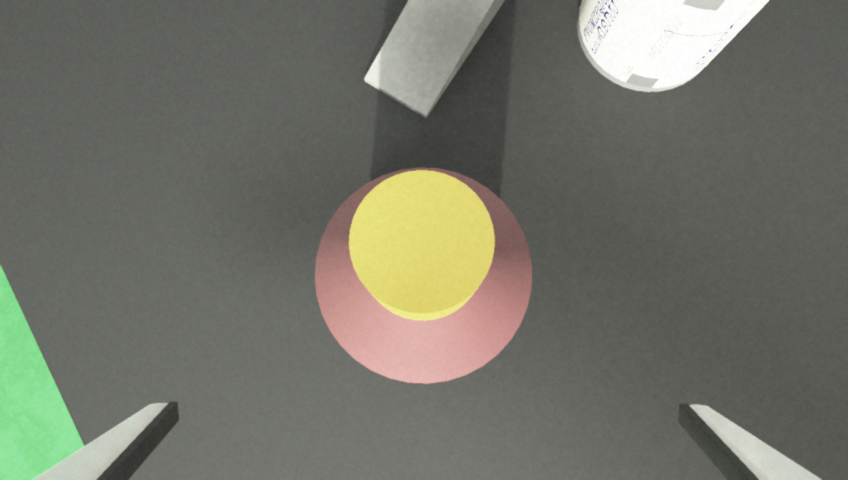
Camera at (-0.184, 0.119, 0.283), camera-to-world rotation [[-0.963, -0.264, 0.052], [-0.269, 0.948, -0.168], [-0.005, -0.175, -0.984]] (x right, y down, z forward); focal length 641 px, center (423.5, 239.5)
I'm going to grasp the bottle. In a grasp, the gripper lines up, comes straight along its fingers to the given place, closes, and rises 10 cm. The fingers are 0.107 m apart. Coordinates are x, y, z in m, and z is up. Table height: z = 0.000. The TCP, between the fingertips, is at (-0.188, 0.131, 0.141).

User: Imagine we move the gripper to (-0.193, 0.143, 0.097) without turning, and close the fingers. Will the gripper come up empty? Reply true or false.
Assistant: true

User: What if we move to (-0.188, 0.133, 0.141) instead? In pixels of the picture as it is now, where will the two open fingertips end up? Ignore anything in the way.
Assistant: (175, 422) and (675, 423)

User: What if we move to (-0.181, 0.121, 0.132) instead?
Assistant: (182, 358) and (643, 360)

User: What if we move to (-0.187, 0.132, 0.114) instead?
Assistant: (213, 402) and (632, 404)
